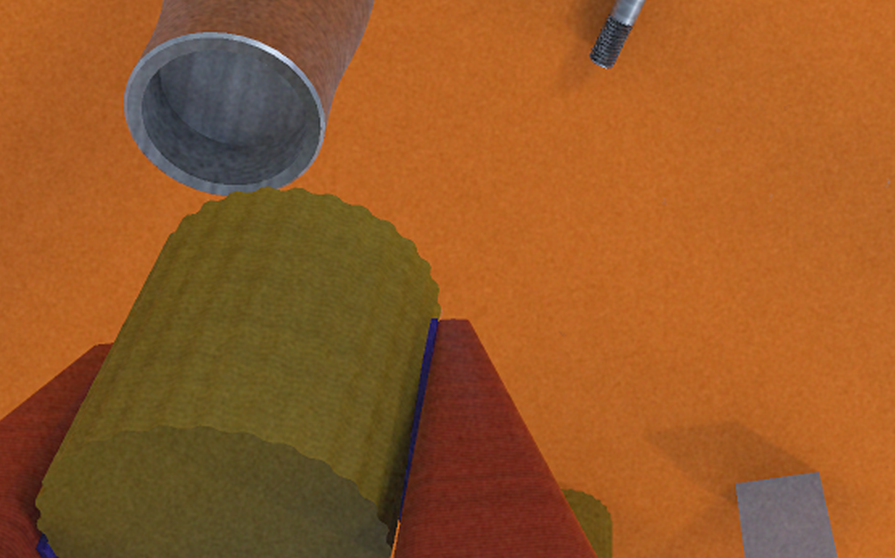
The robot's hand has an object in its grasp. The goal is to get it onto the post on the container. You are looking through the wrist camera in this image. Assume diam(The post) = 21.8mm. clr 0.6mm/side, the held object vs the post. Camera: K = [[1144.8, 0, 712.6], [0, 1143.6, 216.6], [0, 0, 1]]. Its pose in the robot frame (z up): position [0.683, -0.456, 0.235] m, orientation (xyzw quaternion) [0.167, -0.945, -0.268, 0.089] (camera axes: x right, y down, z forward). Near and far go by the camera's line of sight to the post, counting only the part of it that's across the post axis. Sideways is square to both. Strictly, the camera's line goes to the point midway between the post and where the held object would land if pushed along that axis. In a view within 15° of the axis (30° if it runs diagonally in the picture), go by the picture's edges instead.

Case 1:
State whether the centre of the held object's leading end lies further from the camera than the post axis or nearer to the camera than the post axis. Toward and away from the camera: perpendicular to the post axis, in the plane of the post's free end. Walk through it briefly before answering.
Leading end at [303, 295], post at [225, 120]
Gap along the axis ≈ 21.6 mm
Pushed straight on, it lands at [326, 186]
Its miss has a component of 37.8 px further from the camera
Scale that way ≈ 7.12 px/mm
Offset = 37.8 / 7.12 = 5.3 mm
Final answer: further
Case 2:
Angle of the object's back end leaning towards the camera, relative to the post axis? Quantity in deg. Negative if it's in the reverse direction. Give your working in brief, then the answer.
If it were straight, the object would be seen about 38° from end-on
It's seen about 44° from end-on
Its back end leans 44 - 38 = 6° further from the camera, so its leading end points nearer to the camera
Final answer: -6
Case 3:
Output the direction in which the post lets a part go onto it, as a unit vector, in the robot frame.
[0.09, 0.00, -1.00]
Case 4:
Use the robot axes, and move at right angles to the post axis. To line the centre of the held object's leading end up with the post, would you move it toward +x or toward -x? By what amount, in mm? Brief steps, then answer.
Move to the right ≈ -12.7 mm, along [-0.99, 0.05, -0.09]
Move further from the camera ≈ -5.3 mm, along [0.05, 1.00, 0.00]
x: -12.7 × -0.99 + -5.3 × 0.05 = 12.3 mm
Final answer: 12.3 mm +x
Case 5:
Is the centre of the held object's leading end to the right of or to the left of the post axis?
right
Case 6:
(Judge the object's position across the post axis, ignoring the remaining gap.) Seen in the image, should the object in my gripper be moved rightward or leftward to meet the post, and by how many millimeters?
Leftward, 12.7 mm
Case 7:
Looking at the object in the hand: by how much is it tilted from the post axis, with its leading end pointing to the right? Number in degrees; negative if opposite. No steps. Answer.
4
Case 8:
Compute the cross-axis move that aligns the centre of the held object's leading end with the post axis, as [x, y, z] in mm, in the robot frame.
[12.4, -5.9, 1.1]
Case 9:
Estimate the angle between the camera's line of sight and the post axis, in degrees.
31
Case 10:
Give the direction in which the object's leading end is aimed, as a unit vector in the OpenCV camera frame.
[-0.05, -0.62, 0.78]
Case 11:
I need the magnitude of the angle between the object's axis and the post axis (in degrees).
8
